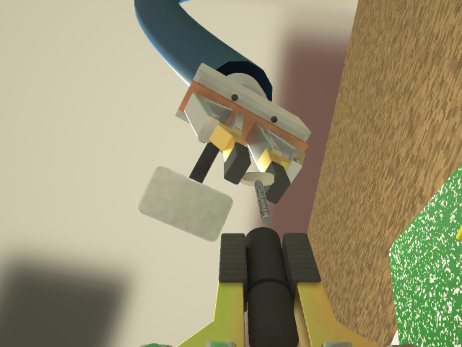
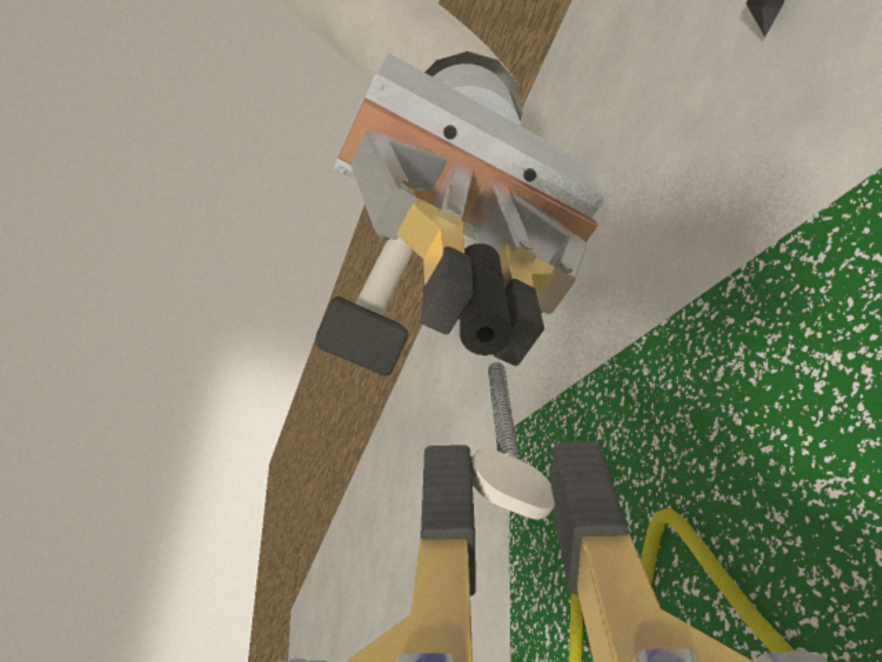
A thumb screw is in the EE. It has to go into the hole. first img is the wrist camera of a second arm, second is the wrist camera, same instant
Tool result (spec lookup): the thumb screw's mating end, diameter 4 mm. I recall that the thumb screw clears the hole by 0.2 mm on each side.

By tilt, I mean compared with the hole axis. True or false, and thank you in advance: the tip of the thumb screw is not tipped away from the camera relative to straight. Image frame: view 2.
False
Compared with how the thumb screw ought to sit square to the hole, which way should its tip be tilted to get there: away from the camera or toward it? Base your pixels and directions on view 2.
Toward it
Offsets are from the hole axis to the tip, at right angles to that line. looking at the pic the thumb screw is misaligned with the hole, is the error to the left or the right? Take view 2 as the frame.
to the right
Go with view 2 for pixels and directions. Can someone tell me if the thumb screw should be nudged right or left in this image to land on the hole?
It should be nudged left.
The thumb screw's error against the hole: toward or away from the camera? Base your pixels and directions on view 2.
Away
